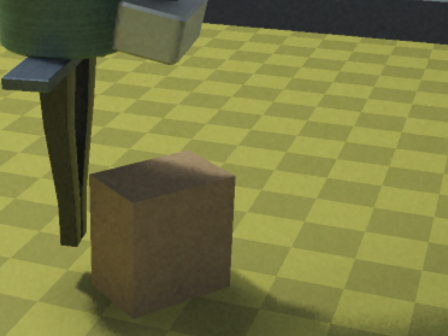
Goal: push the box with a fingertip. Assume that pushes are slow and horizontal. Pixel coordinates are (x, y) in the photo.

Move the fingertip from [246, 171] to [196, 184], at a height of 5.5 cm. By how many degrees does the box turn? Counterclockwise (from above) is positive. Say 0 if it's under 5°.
0
